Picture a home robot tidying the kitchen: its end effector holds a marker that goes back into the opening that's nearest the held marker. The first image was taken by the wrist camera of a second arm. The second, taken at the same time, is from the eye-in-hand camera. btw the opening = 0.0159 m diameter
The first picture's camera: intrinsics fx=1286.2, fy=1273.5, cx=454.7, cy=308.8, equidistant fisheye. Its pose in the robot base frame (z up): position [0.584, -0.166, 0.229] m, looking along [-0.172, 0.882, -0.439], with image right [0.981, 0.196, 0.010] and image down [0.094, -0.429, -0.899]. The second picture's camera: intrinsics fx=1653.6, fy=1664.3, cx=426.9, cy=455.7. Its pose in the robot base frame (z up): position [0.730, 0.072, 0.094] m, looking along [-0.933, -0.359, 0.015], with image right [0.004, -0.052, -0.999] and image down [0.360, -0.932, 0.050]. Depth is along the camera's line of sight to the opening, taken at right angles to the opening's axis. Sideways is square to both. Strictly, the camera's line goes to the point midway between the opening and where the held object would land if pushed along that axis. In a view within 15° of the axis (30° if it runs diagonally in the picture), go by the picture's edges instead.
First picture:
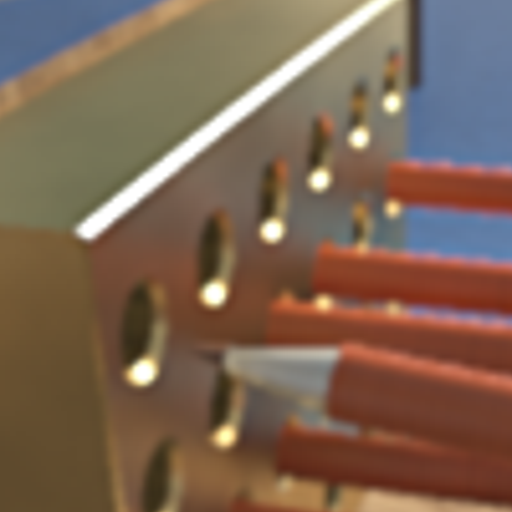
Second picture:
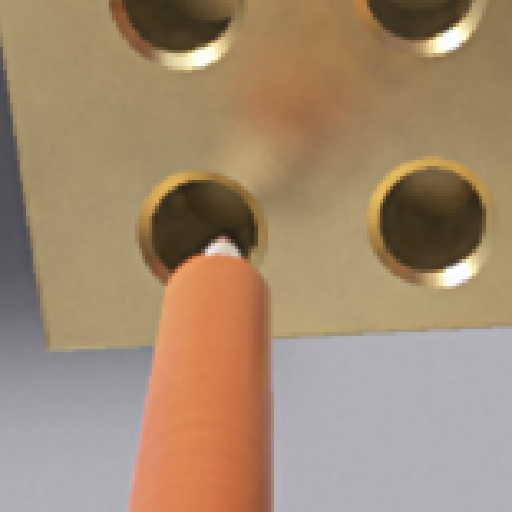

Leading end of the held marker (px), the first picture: (194, 351)
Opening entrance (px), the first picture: (144, 328)
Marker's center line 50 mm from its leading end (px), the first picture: (468, 411)
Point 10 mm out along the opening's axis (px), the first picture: (196, 334)
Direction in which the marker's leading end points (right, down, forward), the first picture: [-0.96, -0.19, 0.19]
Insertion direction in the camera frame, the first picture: [-0.98, -0.10, 0.19]
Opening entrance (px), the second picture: (202, 235)
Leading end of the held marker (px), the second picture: (223, 241)
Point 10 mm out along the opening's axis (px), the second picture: (193, 254)
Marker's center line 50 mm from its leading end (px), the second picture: (213, 372)
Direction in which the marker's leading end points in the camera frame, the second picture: [-0.09, -0.41, 0.91]
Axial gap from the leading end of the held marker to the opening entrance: 8.7 mm
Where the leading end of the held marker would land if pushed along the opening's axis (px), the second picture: (230, 225)
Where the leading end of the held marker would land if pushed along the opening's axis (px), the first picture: (149, 346)
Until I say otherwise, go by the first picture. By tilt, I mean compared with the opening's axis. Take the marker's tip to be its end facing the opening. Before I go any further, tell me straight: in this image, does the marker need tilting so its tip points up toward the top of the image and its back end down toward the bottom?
No
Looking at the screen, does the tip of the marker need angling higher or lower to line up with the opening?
Lower
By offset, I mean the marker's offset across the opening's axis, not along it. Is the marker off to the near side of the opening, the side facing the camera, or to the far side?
far
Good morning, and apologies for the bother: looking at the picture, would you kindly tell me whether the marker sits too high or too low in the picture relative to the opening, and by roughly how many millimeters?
Too low, by 3.0 mm
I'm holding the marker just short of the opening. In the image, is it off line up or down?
down
